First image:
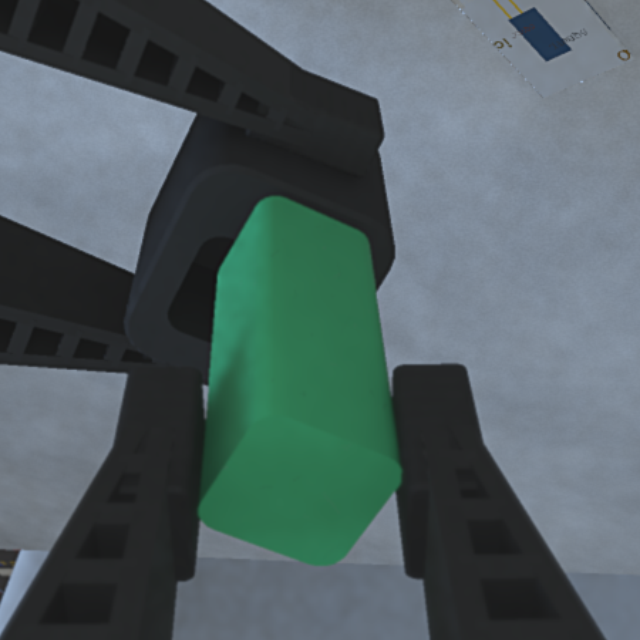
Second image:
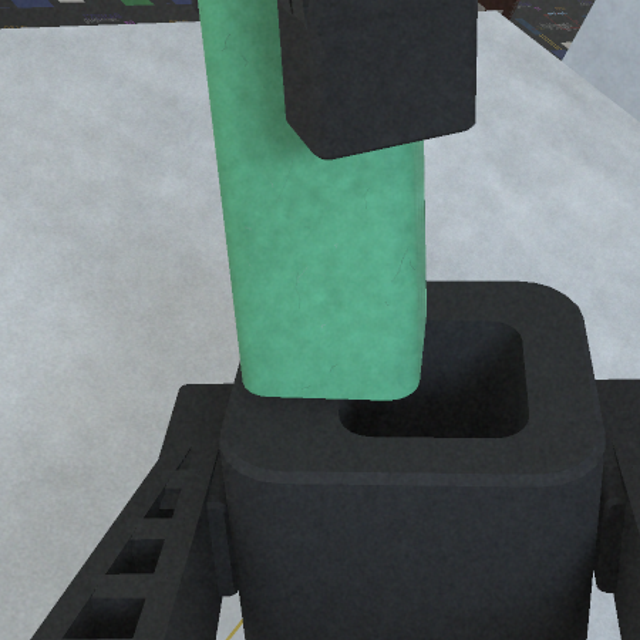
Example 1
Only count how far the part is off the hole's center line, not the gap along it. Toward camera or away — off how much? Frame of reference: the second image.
5 mm away from the camera.

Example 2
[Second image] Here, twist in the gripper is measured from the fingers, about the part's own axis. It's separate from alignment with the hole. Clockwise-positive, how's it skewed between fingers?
+28.5°

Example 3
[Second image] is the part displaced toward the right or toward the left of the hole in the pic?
toward the left

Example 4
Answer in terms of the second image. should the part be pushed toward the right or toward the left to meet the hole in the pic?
toward the right

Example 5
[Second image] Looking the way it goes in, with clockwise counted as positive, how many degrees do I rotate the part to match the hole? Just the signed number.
-2.2

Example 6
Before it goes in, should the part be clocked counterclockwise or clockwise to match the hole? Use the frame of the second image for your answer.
counterclockwise
